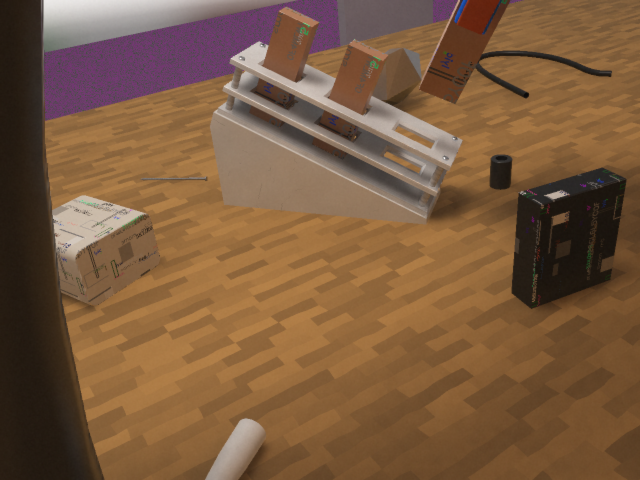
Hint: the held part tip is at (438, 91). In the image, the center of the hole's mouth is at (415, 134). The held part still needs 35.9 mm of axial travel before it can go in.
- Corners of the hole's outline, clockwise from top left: (400, 121), (436, 138), (431, 147), (394, 129)
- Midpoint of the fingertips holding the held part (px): (470, 17)
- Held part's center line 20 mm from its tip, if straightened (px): (452, 62)
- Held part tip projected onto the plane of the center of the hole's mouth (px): (415, 138)
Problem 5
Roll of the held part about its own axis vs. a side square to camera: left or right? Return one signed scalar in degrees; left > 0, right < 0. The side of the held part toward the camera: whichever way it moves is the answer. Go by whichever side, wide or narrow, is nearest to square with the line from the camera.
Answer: -6
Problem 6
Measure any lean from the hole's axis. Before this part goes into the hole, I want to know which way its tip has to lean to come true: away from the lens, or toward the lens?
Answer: Toward the lens
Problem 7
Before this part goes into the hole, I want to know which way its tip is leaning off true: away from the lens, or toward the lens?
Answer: Away from the lens
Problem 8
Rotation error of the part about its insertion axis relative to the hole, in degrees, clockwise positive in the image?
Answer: -9
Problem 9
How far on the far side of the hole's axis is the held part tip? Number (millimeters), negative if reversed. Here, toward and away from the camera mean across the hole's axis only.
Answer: -6.3
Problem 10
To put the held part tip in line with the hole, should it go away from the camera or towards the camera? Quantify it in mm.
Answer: Away, 6.3 mm
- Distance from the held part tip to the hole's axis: 6.4 mm
